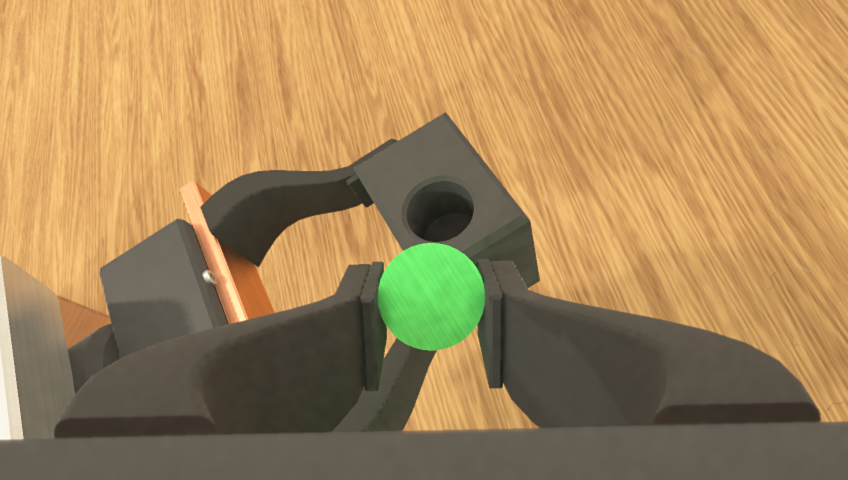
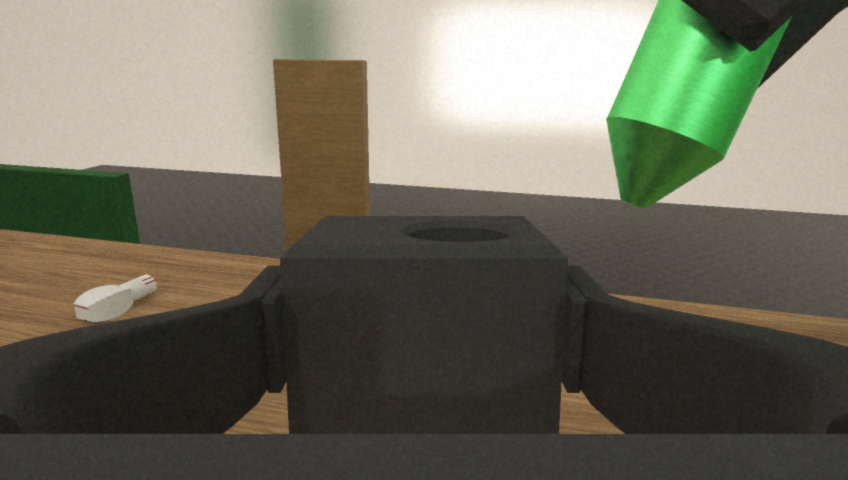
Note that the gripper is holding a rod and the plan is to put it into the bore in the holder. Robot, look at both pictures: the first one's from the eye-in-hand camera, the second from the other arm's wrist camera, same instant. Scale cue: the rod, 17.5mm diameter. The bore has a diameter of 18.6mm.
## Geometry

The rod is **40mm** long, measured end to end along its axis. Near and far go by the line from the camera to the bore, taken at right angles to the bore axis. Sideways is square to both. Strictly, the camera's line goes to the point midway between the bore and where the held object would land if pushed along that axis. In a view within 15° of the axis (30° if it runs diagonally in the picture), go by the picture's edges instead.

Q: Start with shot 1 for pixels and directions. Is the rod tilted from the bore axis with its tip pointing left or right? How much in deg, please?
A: left, 4 degrees

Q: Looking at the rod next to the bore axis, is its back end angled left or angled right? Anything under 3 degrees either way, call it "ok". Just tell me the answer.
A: right
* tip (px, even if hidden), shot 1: [431, 304]

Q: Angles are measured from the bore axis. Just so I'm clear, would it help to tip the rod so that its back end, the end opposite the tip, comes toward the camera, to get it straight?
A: No

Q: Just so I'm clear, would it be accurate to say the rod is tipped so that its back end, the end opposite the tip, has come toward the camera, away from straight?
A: Yes
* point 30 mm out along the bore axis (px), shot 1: [409, 143]
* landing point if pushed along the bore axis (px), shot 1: [437, 313]
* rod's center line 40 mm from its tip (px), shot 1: [431, 296]

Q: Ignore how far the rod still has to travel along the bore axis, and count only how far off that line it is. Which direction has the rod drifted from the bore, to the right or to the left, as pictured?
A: It has drifted to the left.
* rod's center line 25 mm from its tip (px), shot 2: [705, 44]
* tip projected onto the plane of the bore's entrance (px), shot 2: [629, 247]
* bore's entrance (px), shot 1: [438, 208]
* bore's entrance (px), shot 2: [458, 230]

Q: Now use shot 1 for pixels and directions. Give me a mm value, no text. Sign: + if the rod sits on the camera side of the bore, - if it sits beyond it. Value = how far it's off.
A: 26.4
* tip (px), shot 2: [632, 204]
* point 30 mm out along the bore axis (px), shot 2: [460, 55]
